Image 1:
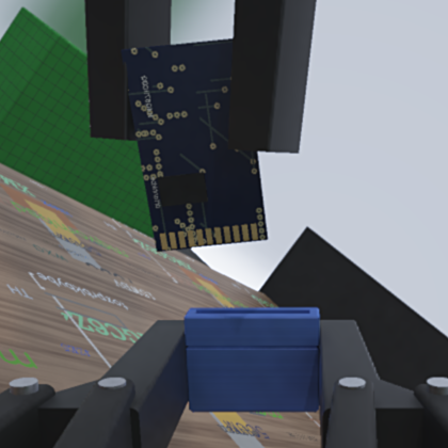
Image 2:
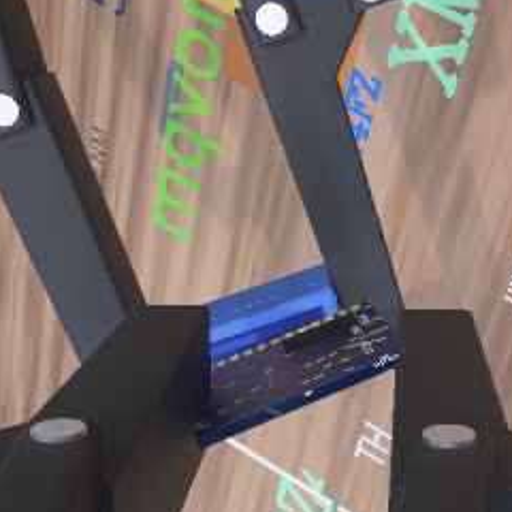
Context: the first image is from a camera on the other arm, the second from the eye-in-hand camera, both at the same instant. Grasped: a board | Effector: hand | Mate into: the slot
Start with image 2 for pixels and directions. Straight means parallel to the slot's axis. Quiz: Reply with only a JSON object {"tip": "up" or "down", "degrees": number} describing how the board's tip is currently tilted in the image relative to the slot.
{"tip": "down", "degrees": 4}

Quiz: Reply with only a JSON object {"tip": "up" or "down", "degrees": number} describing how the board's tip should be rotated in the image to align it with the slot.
{"tip": "up", "degrees": 4}

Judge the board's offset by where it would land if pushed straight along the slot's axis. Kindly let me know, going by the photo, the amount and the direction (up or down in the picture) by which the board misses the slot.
Up, 4 mm

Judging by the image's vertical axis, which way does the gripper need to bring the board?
Down

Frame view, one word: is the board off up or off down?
up

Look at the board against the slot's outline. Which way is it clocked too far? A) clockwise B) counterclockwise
B

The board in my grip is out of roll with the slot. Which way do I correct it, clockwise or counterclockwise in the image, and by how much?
Clockwise, by 3°.

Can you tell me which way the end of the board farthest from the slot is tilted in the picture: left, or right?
Right

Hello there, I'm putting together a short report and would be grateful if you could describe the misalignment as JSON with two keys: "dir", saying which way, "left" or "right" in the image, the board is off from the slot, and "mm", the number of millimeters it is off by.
{"dir": "right", "mm": 7}

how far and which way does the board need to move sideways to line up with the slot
7 mm left

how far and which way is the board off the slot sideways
7 mm right

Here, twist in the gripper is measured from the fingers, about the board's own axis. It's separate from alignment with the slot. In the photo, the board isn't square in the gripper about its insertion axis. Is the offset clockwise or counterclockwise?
Counterclockwise
